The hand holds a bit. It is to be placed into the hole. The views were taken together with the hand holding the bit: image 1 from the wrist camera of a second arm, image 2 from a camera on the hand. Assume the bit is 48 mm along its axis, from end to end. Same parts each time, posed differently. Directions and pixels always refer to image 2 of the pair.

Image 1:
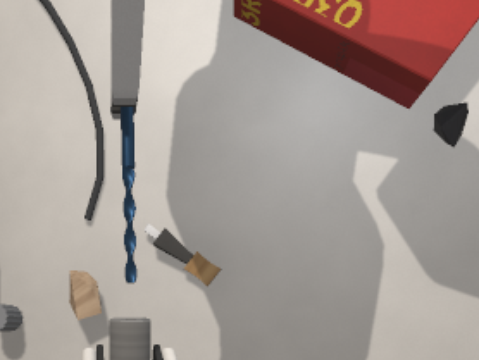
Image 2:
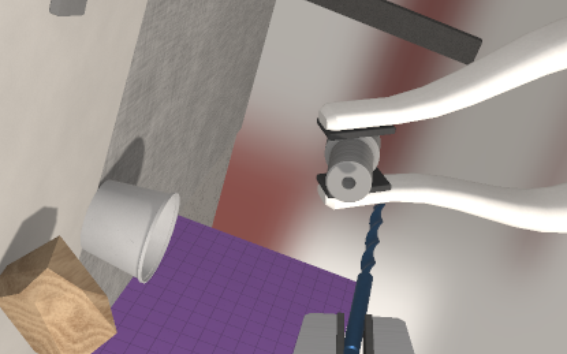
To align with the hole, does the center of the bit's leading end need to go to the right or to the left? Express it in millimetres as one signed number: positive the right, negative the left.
-7.4
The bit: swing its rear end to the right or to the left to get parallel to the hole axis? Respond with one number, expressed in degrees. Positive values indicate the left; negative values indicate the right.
-4
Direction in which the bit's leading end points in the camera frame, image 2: [0.14, -0.60, 0.79]

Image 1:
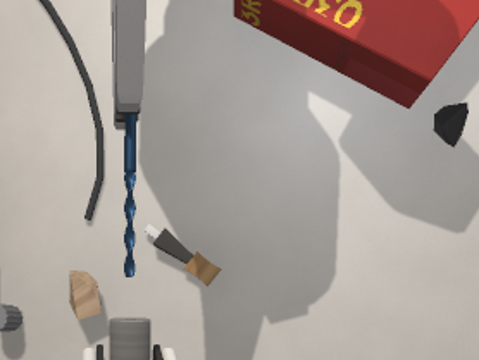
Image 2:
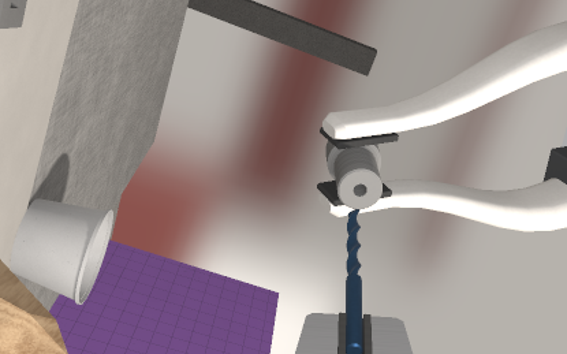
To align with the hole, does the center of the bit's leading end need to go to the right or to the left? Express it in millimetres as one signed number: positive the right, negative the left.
2.5
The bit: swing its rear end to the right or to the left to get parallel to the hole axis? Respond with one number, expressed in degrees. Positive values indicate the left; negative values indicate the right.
-5
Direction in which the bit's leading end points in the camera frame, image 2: [0.01, -0.56, 0.83]

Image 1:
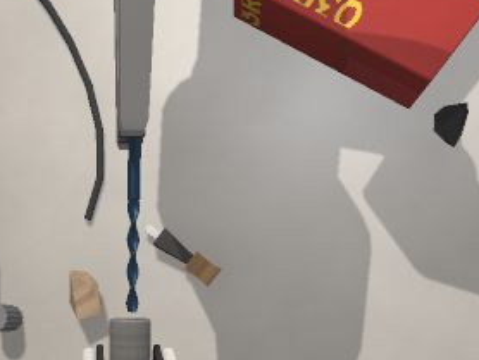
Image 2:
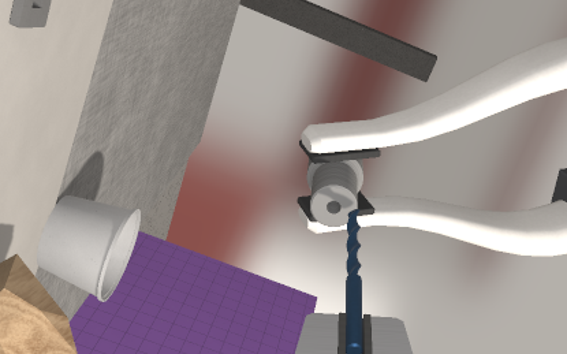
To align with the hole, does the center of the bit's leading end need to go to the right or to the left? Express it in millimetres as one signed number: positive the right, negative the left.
-4.6
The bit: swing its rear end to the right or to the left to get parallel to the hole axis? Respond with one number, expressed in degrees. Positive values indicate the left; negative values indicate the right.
0
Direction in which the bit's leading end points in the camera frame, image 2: [0.01, -0.56, 0.83]
